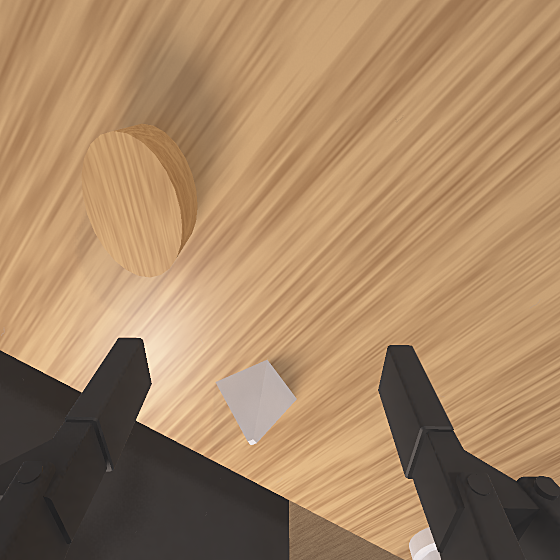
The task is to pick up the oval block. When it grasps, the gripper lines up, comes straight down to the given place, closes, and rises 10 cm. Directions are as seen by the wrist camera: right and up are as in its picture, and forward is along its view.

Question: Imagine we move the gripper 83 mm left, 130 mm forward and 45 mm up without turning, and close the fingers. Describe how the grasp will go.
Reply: A finger catches its edge, and pushes it aside.

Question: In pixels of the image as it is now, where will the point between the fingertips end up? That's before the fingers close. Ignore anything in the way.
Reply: (157, 260)

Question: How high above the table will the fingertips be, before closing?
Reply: 8 mm
